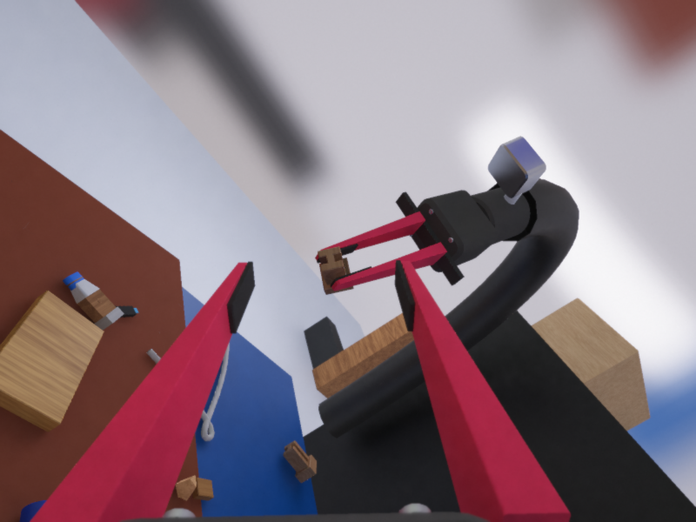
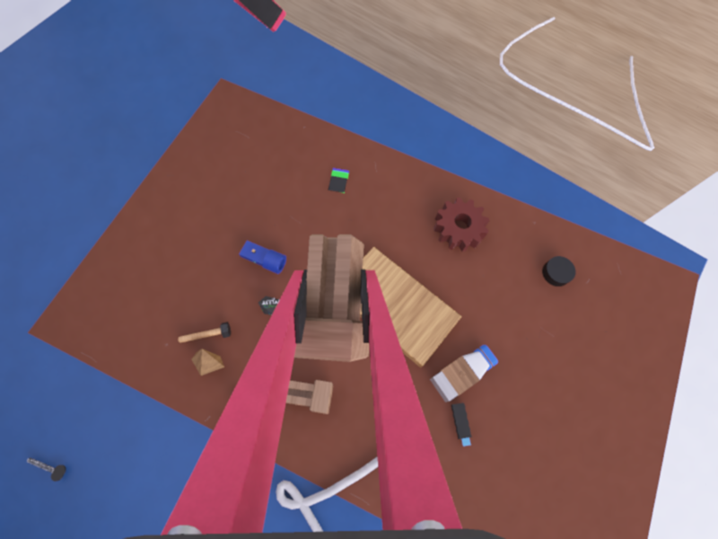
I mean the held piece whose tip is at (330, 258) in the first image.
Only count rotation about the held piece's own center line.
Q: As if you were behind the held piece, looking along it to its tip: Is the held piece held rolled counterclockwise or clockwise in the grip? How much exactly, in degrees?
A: 18 deg counterclockwise
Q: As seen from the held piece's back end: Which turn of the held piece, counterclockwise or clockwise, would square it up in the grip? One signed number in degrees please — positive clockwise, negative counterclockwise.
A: 18
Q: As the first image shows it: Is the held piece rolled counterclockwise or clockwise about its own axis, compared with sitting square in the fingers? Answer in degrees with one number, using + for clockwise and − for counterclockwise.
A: 18
